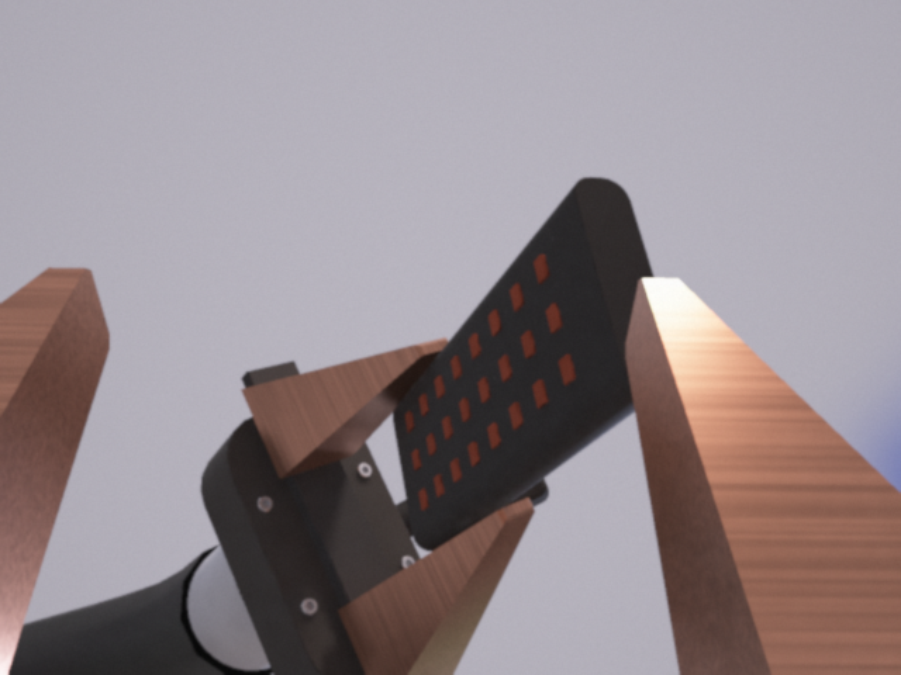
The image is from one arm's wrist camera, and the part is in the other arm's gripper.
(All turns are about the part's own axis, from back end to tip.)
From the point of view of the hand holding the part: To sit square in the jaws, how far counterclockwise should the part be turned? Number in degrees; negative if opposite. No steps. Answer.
-17

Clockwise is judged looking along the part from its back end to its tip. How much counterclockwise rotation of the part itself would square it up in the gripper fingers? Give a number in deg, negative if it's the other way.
-17

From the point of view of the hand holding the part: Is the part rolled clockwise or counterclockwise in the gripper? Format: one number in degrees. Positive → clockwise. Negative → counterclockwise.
-17
